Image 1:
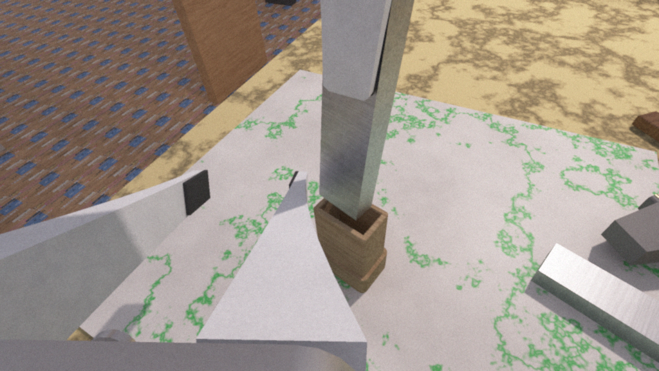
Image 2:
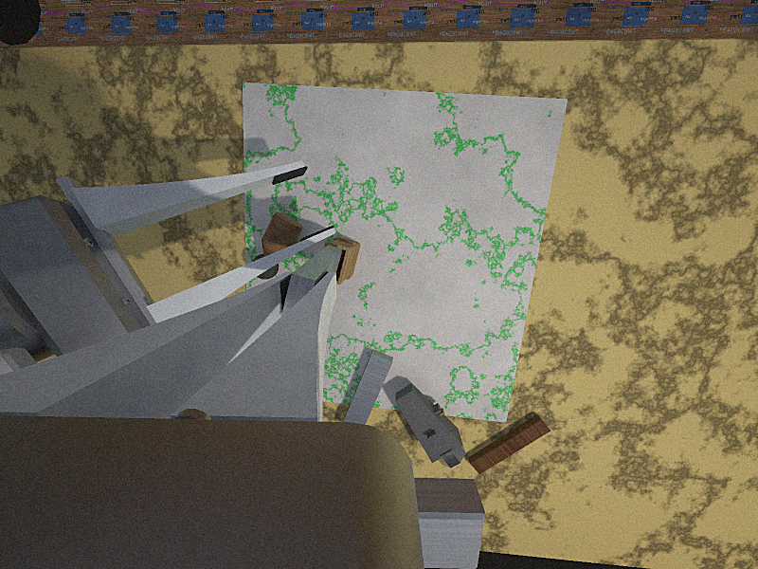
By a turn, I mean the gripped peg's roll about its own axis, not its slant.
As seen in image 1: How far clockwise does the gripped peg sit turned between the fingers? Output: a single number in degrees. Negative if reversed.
17

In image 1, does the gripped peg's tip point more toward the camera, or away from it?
away

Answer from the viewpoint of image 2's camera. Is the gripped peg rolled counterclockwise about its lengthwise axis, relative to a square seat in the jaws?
no

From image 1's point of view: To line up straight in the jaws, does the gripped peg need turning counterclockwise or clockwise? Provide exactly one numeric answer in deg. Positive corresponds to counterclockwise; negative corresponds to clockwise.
17
